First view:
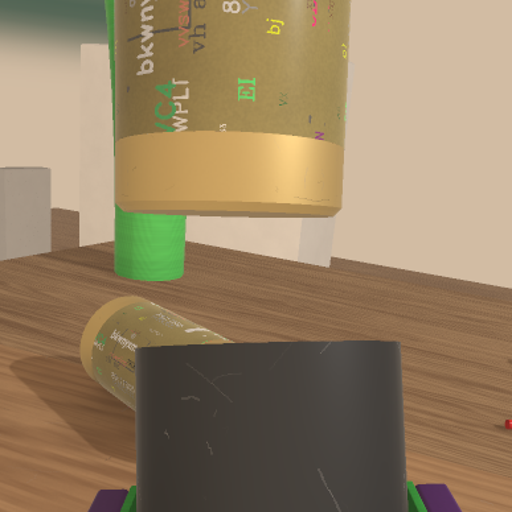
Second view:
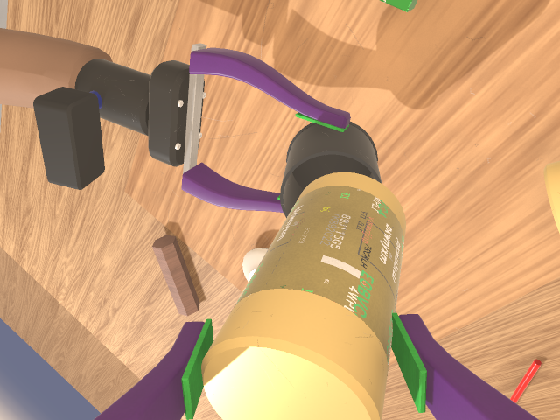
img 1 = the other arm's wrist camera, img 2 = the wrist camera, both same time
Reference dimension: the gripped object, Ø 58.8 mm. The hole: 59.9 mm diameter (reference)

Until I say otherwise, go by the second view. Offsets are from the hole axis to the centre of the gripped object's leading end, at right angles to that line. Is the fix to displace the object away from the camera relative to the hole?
Yes
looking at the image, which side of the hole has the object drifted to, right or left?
right
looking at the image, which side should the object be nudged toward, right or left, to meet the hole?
left
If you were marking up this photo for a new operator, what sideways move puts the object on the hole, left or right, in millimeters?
Left, 9.9 mm
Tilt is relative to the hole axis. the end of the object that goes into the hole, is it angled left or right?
right
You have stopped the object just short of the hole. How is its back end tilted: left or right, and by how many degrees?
Left, 12°
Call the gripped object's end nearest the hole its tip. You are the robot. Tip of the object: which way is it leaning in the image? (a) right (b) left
a
